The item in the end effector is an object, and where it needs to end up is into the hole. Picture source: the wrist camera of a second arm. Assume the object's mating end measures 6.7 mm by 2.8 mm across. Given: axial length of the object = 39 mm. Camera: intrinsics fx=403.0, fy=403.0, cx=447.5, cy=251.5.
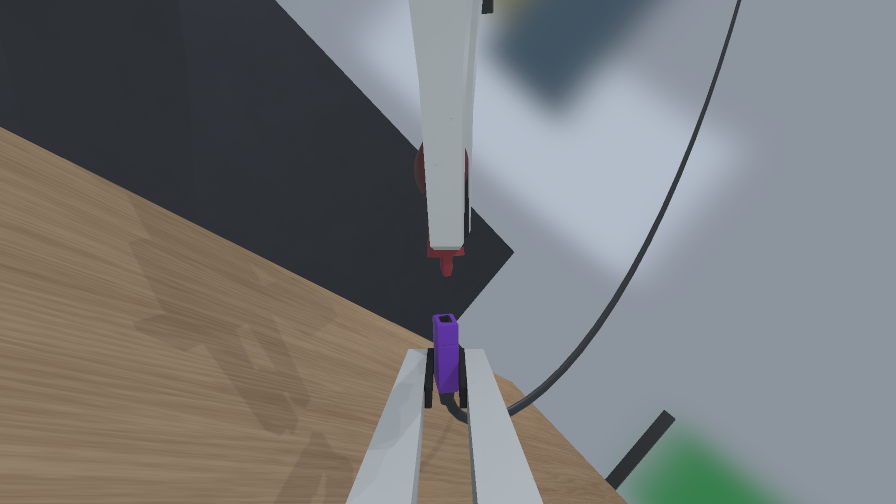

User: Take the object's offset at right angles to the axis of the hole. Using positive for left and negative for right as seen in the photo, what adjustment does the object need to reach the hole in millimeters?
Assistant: +1 mm
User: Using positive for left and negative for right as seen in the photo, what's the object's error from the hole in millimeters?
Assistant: -1 mm
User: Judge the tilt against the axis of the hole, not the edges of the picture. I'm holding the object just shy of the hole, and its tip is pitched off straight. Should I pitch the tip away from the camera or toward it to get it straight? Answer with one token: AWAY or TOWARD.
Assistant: AWAY
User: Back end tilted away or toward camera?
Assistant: away
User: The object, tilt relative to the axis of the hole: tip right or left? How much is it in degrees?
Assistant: Right, 2°
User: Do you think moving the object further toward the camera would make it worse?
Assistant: Yes
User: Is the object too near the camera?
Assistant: Yes
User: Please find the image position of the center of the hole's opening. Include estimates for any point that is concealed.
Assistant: (445, 318)
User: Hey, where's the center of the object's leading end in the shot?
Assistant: (446, 275)
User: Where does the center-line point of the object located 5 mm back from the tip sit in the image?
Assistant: (445, 258)
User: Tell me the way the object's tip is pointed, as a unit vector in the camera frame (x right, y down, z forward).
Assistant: [0.06, 1.00, 0.04]
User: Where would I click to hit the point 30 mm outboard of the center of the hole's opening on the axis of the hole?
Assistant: (443, 229)
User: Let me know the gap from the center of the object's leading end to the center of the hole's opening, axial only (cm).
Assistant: 1.8 cm
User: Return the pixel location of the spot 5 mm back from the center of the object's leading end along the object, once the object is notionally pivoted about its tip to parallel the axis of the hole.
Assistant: (446, 258)
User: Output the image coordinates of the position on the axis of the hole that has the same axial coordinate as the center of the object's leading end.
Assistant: (443, 266)
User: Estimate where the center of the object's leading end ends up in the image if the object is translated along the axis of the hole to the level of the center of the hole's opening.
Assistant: (447, 333)
